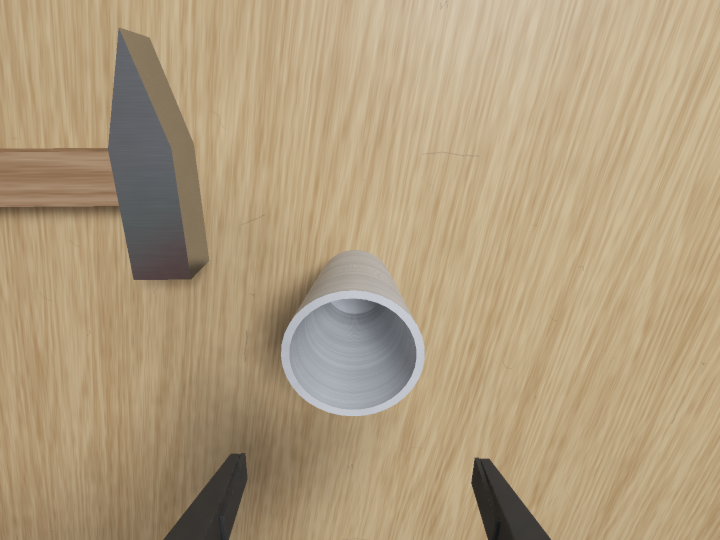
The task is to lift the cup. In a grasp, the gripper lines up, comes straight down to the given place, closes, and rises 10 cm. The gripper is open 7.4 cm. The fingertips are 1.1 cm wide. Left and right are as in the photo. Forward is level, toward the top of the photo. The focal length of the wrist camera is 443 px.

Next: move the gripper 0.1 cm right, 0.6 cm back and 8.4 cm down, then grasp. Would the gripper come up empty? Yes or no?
No

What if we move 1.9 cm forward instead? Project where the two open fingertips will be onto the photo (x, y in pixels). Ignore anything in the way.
[241, 418] and [477, 423]

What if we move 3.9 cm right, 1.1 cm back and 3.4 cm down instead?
[364, 424] and [546, 428]

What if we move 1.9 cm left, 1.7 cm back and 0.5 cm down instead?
[200, 492] and [410, 496]

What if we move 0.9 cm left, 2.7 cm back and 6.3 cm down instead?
[263, 411] and [417, 414]

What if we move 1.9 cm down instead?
[259, 425] and [460, 429]

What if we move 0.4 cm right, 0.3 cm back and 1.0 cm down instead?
[265, 450] and [476, 454]

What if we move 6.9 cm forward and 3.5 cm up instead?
[174, 325] and [543, 333]
